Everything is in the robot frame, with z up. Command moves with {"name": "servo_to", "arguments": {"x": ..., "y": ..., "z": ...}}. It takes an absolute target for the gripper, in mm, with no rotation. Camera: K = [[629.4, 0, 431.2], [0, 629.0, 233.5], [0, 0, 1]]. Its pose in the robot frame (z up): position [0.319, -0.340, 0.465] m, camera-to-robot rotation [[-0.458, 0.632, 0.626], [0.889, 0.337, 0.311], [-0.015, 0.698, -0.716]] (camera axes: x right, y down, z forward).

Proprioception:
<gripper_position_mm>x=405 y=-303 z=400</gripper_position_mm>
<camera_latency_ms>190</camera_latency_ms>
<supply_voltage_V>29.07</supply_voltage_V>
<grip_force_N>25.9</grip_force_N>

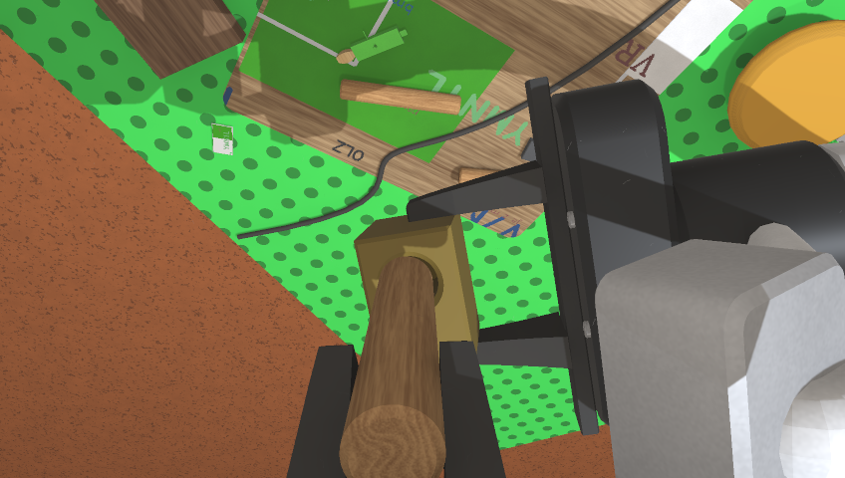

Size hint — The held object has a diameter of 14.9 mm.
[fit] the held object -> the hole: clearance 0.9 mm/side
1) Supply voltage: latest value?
29.07 V
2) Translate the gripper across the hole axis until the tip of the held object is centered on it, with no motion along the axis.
{"name": "servo_to", "arguments": {"x": 409, "y": -302, "z": 402}}
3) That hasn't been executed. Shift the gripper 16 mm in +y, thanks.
{"name": "servo_to", "arguments": {"x": 405, "y": -287, "z": 400}}
